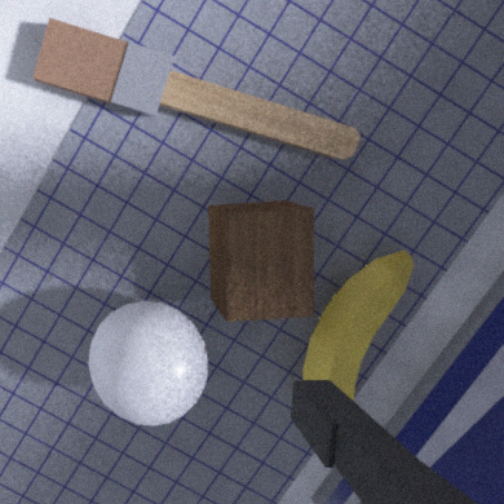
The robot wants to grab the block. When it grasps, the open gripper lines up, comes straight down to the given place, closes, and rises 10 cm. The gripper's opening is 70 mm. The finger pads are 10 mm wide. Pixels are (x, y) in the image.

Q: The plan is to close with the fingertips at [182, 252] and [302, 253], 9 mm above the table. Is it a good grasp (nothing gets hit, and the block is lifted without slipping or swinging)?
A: Yes.
